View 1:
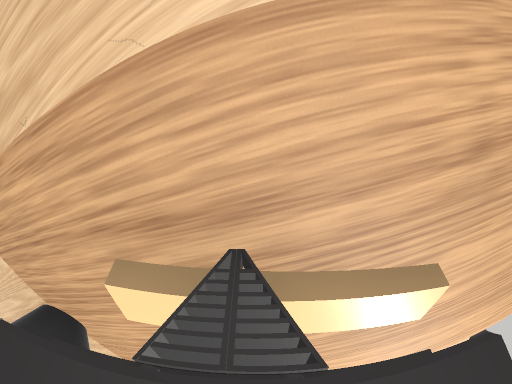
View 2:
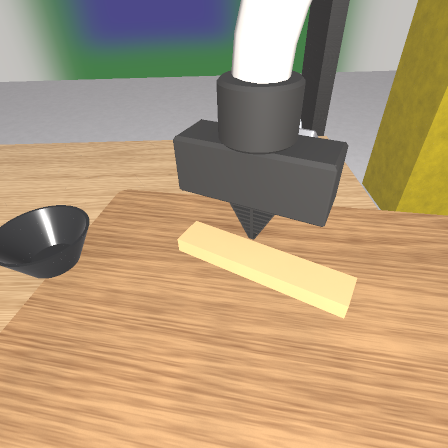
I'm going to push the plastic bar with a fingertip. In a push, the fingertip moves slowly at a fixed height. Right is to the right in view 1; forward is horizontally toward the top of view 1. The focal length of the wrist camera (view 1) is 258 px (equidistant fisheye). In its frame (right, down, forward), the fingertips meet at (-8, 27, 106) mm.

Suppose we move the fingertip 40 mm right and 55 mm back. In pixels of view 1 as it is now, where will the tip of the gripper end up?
(311, 315)

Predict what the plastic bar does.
It slides along with almost no turn.

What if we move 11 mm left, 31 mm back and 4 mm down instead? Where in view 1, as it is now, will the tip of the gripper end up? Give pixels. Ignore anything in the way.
(220, 288)

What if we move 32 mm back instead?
(240, 296)

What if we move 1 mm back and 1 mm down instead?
(237, 256)
